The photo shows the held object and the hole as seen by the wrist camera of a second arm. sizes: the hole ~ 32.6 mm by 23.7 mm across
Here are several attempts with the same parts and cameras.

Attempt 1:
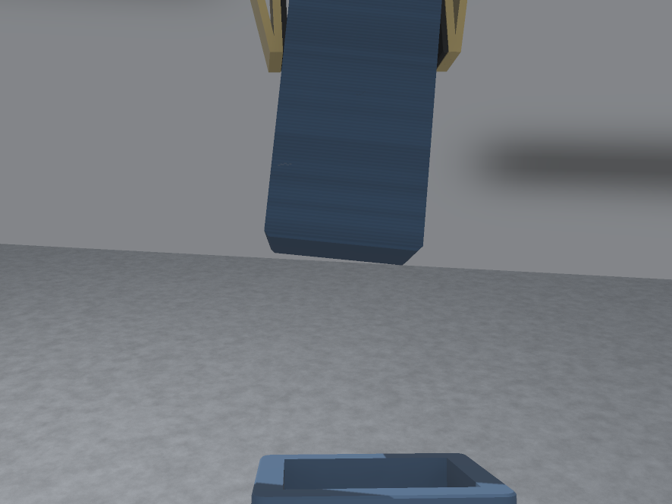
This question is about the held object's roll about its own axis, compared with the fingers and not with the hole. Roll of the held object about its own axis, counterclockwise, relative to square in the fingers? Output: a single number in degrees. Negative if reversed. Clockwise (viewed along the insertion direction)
-5

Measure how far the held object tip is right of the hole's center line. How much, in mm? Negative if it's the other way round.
-6.4

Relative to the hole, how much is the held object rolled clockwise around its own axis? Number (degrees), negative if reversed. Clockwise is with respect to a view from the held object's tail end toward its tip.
2

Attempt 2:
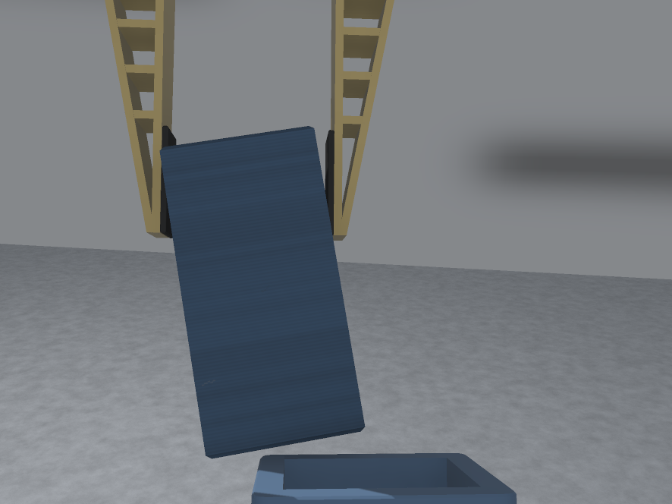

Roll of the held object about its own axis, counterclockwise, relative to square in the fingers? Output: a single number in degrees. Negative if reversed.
0

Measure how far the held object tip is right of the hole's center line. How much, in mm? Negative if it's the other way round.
-17.1

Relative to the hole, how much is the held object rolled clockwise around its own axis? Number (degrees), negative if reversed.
-1

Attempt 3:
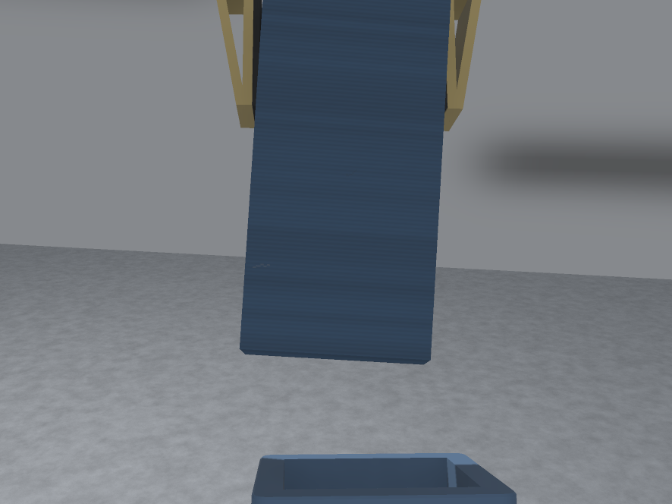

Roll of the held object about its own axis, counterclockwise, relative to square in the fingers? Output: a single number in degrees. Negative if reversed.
0

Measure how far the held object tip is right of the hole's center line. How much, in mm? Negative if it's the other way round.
-7.7

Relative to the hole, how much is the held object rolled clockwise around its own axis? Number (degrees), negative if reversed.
0

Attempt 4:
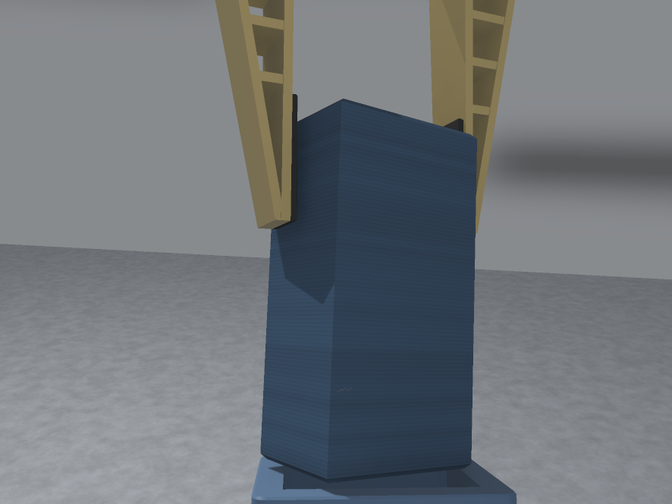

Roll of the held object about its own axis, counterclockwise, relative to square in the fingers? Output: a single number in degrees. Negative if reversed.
10

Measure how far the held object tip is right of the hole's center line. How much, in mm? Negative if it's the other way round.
-1.6

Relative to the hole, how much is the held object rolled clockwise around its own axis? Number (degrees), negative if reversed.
-30

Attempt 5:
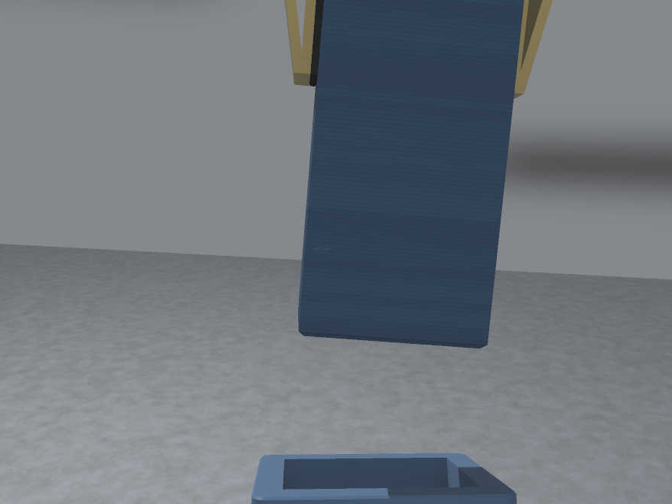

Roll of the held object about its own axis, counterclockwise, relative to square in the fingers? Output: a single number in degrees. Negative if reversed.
0

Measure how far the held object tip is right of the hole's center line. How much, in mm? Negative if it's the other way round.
2.1

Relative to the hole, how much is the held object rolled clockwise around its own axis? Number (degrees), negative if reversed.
0
